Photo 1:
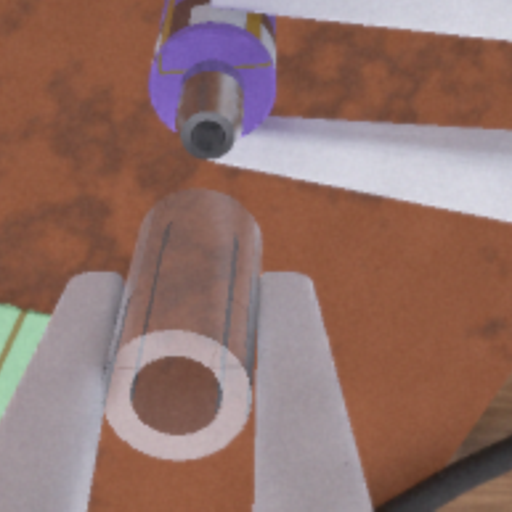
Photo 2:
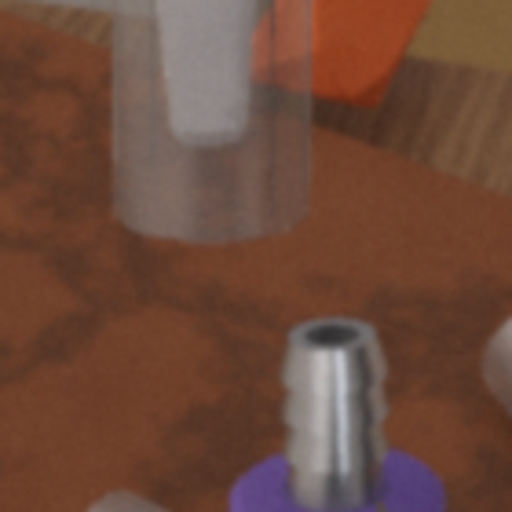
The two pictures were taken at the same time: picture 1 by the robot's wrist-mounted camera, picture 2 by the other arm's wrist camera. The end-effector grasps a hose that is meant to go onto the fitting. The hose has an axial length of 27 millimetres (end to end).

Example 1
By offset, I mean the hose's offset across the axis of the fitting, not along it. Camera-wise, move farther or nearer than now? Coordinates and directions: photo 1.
Nearer
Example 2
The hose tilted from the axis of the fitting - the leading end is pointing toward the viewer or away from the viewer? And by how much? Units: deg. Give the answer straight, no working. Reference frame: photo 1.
away, 2 degrees
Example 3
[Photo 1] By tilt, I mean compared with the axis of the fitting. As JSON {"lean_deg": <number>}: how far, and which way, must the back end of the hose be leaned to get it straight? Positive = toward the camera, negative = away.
{"lean_deg": -2}
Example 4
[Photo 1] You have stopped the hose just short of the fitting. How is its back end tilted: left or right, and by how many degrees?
Left, 2°
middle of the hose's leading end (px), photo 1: (200, 243)
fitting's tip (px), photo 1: (207, 135)
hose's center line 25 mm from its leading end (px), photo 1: (178, 384)
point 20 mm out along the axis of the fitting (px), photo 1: (198, 231)
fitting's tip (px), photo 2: (332, 334)
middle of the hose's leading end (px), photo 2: (212, 215)
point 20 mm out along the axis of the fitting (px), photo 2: (324, 69)
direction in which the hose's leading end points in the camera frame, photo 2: [-0.02, 0.98, 0.19]
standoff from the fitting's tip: 9.5 mm
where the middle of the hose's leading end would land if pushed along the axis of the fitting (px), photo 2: (218, 339)
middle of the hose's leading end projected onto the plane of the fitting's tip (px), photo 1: (204, 198)
